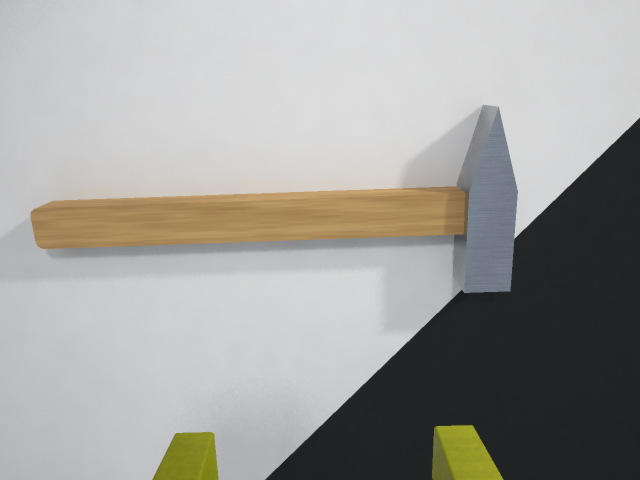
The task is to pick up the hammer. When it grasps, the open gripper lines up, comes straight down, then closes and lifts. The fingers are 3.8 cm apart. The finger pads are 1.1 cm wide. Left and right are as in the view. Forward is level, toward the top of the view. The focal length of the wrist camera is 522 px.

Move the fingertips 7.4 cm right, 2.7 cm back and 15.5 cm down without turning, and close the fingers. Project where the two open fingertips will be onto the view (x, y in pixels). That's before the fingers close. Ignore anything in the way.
[434, 281] and [514, 279]

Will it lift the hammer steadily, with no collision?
Yes.

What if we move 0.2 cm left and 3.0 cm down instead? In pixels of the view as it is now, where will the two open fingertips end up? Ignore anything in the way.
[232, 369] and [396, 365]

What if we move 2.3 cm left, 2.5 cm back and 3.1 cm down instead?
[152, 456] and [306, 452]

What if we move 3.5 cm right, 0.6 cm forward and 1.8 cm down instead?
[400, 371] and [585, 366]

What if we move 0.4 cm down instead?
[223, 443] and [430, 438]
